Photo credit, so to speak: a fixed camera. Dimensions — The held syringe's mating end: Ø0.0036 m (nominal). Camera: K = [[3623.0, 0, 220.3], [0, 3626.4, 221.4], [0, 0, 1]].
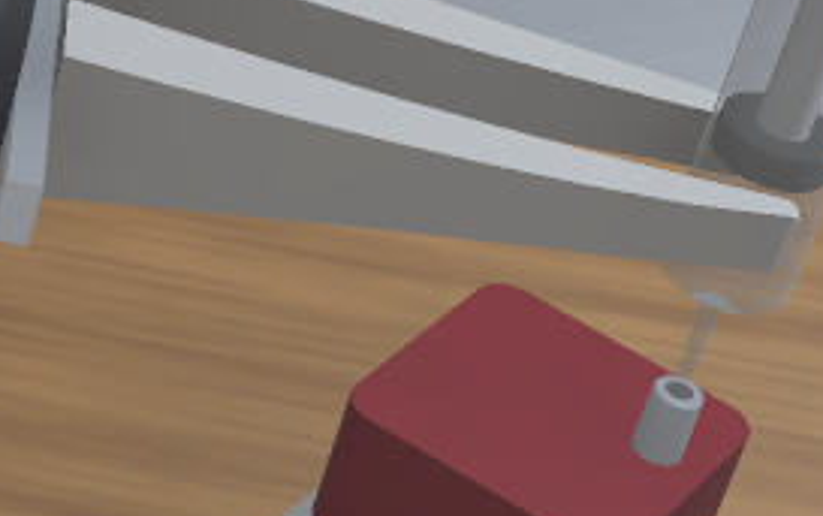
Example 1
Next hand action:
It's lined up and straight, so slide it straight in.
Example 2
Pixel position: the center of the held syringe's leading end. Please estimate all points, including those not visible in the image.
(684, 374)
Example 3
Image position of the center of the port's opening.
(679, 390)
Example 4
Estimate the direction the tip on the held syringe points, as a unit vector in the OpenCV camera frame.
[-0.24, 0.81, 0.53]
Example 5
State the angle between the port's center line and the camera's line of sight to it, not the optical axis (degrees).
57.8 degrees
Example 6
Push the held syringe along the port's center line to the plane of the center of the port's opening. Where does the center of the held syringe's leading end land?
(678, 390)
